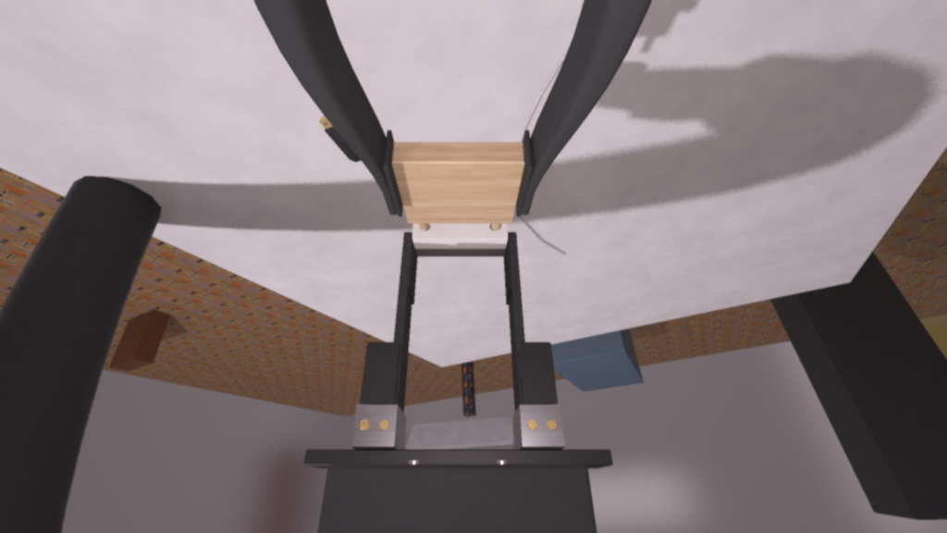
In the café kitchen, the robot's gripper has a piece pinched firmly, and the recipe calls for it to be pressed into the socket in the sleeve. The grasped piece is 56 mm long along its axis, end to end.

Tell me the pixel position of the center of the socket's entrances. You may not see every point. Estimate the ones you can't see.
(460, 226)
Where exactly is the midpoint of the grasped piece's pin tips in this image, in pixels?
(460, 226)
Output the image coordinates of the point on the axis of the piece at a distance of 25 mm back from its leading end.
(459, 199)
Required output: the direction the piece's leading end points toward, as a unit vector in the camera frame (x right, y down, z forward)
[0.00, 0.39, 0.92]
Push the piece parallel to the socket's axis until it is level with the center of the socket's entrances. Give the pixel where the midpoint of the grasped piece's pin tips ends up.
(460, 234)
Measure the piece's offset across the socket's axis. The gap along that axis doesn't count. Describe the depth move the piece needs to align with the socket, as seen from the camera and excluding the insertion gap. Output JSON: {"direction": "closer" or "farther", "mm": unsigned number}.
{"direction": "farther", "mm": 5}
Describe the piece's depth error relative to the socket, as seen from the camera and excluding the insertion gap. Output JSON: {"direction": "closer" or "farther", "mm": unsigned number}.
{"direction": "closer", "mm": 5}
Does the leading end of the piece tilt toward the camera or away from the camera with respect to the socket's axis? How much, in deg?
0°
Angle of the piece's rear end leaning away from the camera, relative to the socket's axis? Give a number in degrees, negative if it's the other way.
0
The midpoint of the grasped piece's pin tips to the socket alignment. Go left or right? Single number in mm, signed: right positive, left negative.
0
